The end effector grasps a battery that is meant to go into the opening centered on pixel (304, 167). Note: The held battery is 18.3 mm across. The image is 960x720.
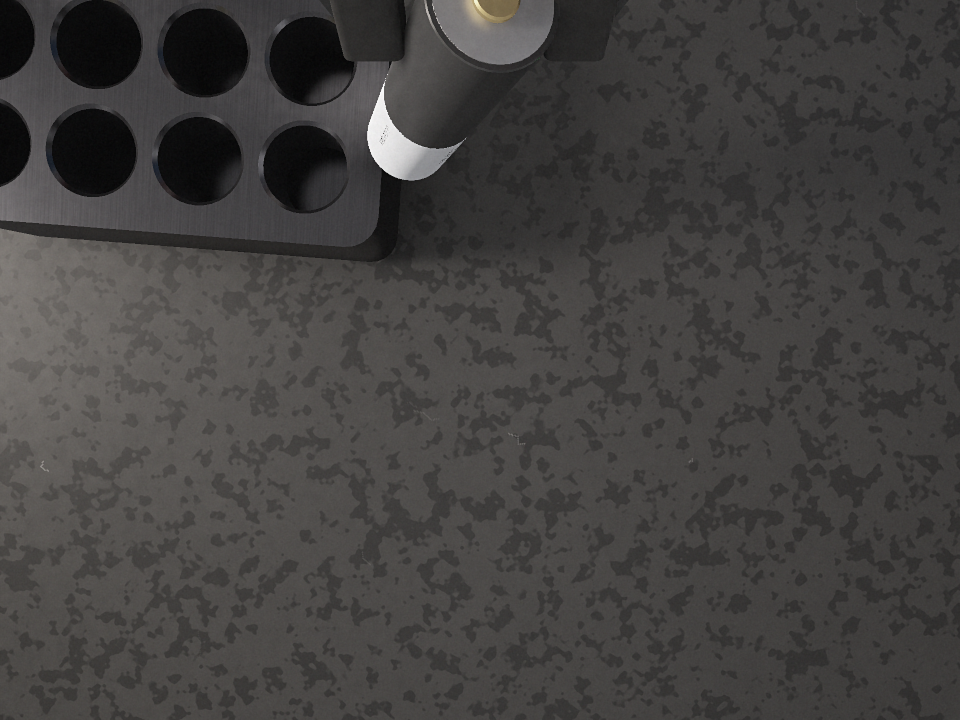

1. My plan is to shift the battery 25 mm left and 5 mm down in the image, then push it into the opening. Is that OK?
No. Tilt the battery's rear end 15° left, pivoting on its tip. Then make that move, and guide it straight in.

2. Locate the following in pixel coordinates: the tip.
(408, 139)

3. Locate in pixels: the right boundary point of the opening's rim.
(346, 167)

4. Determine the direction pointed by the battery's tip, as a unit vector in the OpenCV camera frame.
[-0.27, -0.05, 0.96]

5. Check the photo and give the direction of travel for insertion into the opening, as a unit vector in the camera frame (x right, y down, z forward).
[0.00, -0.05, 1.00]

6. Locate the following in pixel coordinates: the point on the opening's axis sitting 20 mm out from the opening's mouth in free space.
(278, 143)

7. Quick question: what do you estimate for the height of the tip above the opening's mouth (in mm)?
5

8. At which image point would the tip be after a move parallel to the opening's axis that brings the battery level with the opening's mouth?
(410, 145)

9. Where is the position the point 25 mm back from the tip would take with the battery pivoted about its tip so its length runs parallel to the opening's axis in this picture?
(394, 101)
